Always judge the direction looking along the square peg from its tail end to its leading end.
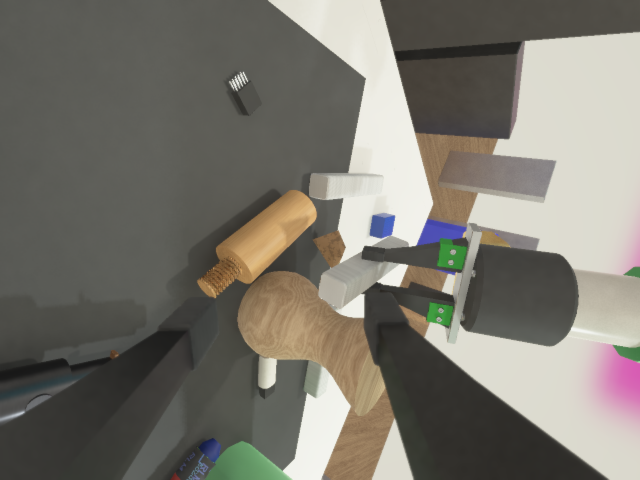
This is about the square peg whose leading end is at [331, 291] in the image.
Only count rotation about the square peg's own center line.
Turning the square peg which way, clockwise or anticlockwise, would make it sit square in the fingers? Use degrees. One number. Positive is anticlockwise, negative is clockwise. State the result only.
-6.8

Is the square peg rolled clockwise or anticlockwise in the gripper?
Anticlockwise

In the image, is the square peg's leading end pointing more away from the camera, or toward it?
Toward
